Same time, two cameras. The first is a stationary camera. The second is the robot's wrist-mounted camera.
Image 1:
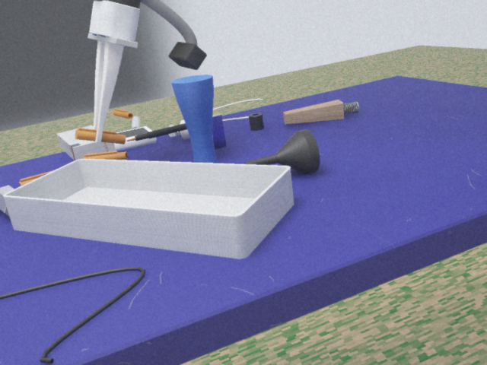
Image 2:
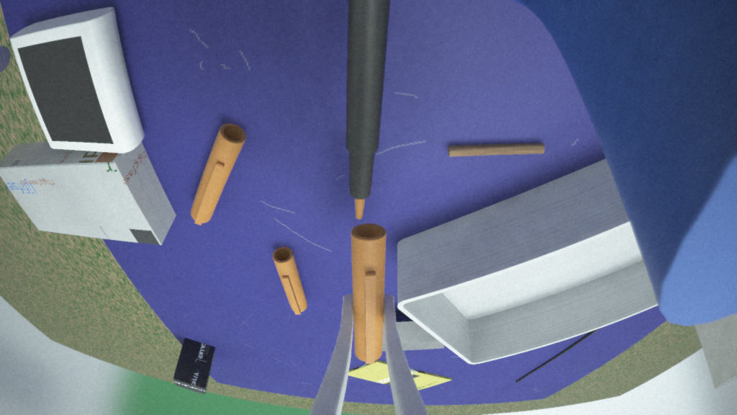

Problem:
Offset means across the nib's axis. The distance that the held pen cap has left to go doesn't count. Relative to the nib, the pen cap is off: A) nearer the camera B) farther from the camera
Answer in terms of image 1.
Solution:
A
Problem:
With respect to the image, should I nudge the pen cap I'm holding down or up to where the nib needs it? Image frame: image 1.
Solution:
down
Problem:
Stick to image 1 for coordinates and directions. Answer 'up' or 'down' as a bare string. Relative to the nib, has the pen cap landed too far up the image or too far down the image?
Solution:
up
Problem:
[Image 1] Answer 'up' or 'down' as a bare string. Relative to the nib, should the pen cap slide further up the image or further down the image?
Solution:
down
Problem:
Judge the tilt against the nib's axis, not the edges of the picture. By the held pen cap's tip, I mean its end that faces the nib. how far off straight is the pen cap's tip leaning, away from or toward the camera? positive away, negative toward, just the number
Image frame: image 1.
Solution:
+8.7°
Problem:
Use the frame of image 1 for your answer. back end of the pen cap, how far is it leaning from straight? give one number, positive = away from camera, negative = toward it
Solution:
-8.7°
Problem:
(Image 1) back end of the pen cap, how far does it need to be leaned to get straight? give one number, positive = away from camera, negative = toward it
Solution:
+8.7°
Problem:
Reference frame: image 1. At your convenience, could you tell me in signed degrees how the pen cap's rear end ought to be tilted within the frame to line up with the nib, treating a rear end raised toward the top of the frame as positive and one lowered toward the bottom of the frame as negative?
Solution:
-19.1°
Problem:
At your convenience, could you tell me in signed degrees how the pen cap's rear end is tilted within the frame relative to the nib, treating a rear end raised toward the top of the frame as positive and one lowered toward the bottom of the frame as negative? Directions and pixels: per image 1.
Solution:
+19.1°
